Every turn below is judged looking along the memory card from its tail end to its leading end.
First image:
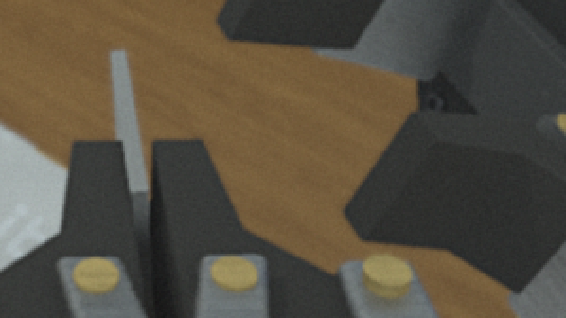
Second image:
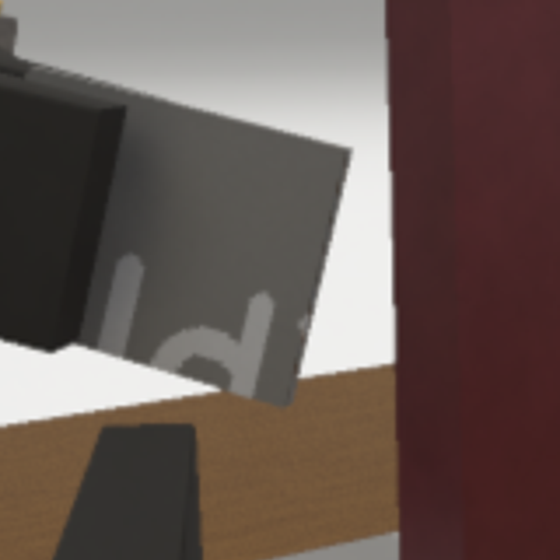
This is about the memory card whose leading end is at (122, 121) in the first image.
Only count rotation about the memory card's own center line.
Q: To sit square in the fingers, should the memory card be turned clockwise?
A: Yes
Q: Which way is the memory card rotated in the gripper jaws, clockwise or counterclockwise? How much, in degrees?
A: Counterclockwise, 4°
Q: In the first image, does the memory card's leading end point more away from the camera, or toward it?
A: Away
